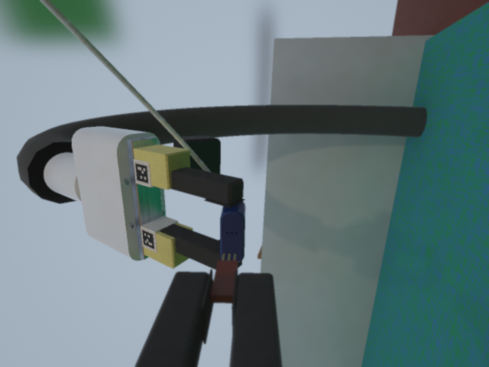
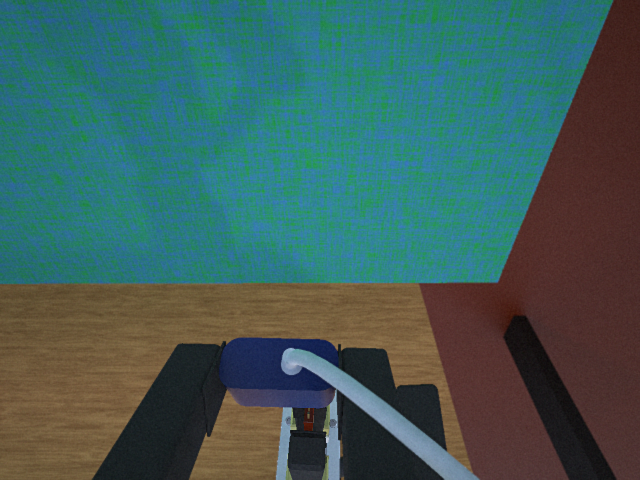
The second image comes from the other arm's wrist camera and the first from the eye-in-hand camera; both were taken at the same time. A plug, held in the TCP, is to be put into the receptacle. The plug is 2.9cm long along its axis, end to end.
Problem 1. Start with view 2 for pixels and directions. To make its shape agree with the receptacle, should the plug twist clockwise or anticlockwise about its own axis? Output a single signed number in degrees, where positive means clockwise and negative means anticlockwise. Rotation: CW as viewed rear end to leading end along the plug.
1
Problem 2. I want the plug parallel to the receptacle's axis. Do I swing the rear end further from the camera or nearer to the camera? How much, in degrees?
further, 1°
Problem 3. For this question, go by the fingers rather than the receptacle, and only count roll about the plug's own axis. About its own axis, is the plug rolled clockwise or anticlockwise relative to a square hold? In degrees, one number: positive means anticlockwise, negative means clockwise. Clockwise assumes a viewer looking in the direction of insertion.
0
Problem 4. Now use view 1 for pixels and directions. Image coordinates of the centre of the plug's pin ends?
[229, 254]
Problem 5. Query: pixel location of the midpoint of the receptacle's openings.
[232, 233]
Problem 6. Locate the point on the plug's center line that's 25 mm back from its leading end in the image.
[223, 292]
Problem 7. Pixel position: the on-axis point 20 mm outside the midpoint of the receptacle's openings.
[229, 252]
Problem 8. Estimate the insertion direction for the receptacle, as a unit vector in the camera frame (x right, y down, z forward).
[0.01, -0.30, 0.95]
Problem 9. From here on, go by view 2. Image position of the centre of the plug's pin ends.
[308, 405]
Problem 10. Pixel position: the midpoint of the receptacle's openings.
[295, 385]
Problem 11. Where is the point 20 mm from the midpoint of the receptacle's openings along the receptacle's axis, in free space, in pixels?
[297, 401]
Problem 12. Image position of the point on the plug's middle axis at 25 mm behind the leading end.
[309, 421]
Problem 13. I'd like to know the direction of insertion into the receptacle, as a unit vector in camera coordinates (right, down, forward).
[0.01, -0.61, -0.79]
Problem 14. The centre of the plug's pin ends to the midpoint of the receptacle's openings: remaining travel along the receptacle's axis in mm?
27 mm
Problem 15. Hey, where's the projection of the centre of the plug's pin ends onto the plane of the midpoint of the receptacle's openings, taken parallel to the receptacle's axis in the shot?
[307, 384]
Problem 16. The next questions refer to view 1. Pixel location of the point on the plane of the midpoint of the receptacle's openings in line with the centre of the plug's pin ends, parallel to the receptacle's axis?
[232, 227]
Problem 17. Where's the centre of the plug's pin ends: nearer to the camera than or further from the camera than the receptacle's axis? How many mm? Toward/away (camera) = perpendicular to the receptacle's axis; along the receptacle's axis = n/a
nearer, 4 mm
